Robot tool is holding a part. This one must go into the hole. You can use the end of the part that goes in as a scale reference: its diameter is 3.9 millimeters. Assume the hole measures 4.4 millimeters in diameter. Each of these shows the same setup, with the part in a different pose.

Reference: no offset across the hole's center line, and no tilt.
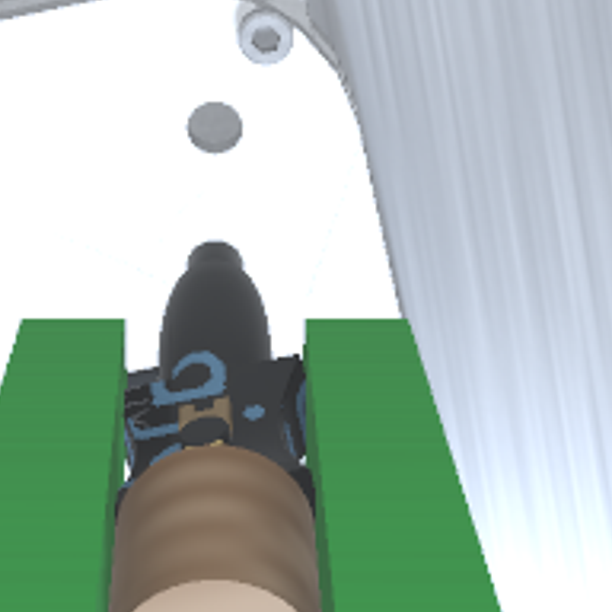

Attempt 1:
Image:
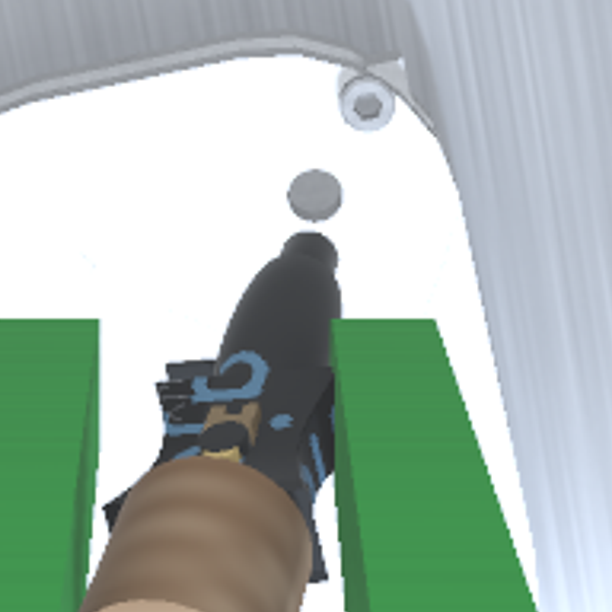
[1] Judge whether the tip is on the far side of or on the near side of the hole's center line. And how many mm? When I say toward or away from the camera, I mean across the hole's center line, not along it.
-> near side, 5 mm
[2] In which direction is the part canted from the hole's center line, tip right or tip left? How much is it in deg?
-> right, 12.6°

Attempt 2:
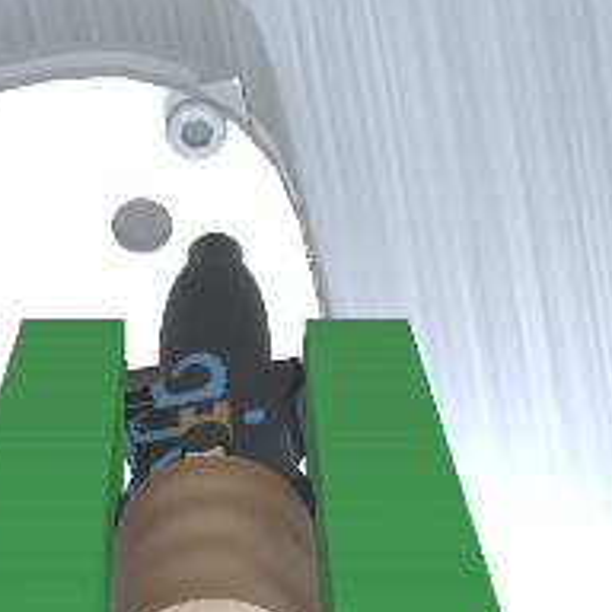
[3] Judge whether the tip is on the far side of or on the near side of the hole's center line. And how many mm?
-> near side, 3 mm
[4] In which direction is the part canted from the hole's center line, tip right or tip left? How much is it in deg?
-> 0.0°

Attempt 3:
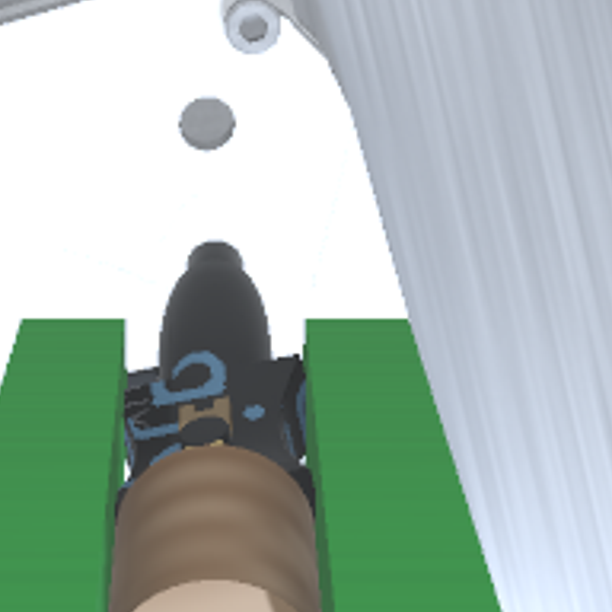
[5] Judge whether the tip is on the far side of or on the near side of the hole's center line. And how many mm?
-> far side, 2 mm
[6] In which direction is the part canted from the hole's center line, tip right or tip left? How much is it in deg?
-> right, 4.6°

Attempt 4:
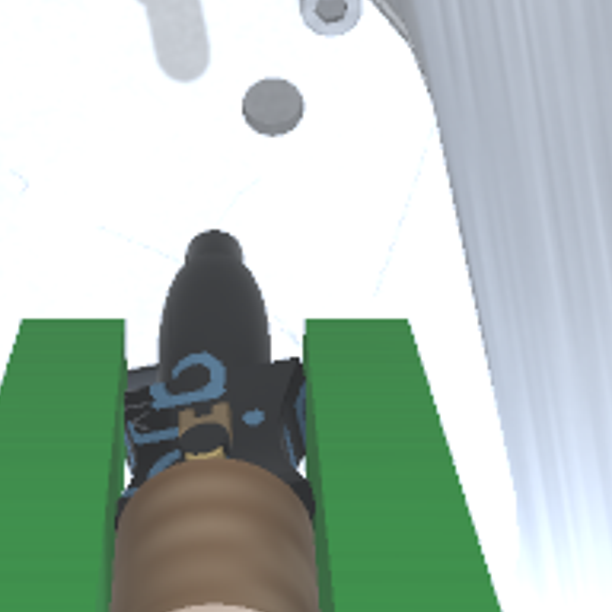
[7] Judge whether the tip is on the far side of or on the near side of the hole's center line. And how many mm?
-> far side, 7 mm
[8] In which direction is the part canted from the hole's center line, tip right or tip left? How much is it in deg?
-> 0.0°

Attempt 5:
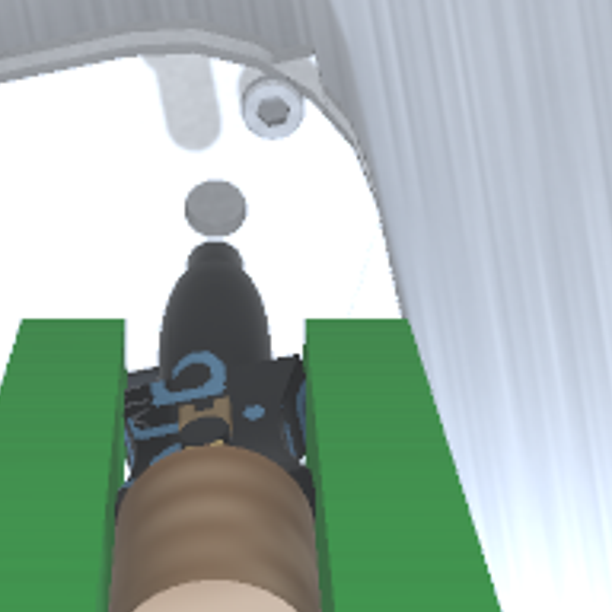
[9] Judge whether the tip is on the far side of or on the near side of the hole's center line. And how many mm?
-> far side, 1 mm
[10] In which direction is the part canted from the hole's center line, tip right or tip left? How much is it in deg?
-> left, 0.2°

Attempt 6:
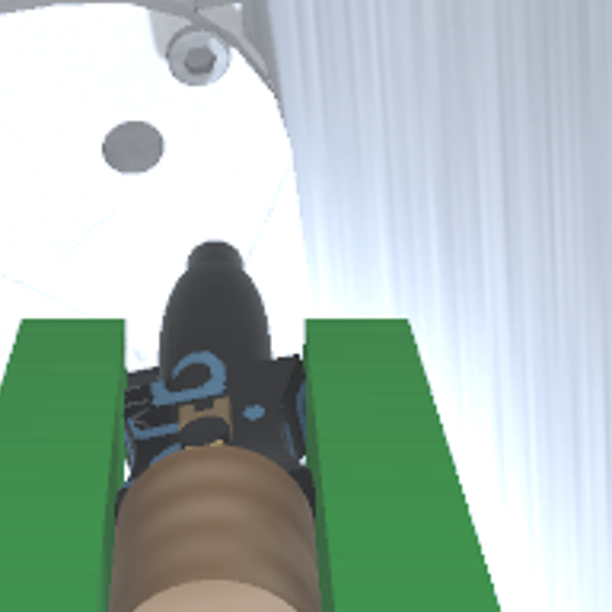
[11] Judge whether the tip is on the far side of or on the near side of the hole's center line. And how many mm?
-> far side, 4 mm
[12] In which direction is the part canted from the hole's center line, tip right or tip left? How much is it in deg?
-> right, 5.3°

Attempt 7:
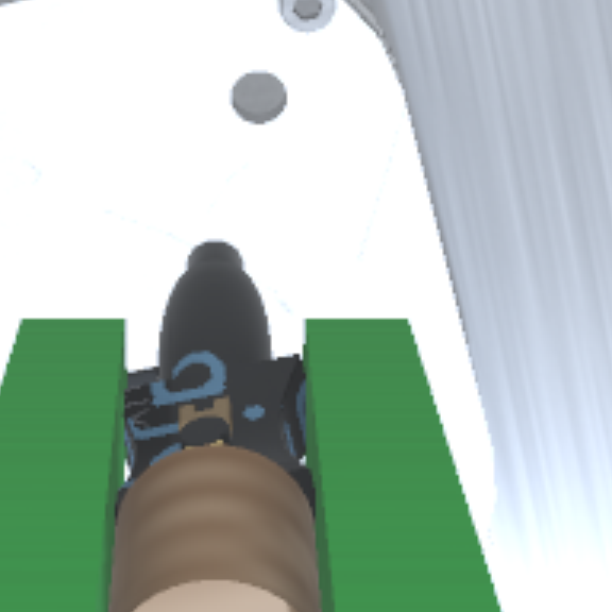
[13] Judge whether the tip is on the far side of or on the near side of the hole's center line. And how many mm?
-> far side, 3 mm
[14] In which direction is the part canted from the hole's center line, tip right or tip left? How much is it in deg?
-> 0.0°
